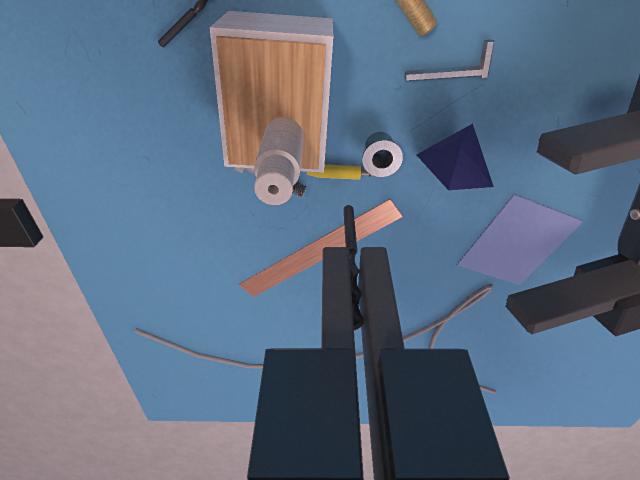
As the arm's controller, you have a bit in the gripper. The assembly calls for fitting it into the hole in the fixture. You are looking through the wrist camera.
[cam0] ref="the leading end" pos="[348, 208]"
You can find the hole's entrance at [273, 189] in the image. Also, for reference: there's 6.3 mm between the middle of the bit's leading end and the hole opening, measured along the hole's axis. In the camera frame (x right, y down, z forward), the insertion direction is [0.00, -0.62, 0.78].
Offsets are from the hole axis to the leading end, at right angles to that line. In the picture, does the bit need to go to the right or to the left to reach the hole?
It needs to go to the left.
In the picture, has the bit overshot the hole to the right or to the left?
It has overshot to the right.
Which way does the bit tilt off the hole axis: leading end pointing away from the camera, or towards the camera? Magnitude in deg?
0 deg
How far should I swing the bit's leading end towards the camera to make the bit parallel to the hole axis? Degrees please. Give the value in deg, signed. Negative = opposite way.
0
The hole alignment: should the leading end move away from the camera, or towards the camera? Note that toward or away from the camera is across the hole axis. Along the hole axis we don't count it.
Towards
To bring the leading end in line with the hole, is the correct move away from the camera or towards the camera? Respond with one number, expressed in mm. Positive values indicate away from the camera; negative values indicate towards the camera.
-2.0
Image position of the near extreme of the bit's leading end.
[349, 204]
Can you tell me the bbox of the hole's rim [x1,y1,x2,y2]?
[267, 185, 278, 194]
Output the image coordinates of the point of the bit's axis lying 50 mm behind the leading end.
[356, 314]
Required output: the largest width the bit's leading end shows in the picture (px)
10 px
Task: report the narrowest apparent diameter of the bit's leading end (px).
8 px
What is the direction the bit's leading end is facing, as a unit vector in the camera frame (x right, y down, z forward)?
[0.00, -0.62, 0.78]
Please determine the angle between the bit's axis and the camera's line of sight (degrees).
34 deg
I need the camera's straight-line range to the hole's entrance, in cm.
14.9 cm
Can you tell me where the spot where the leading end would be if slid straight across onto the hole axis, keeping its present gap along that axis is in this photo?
[271, 199]
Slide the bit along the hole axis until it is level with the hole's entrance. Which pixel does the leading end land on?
[347, 199]
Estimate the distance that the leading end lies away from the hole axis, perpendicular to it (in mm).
28.1 mm
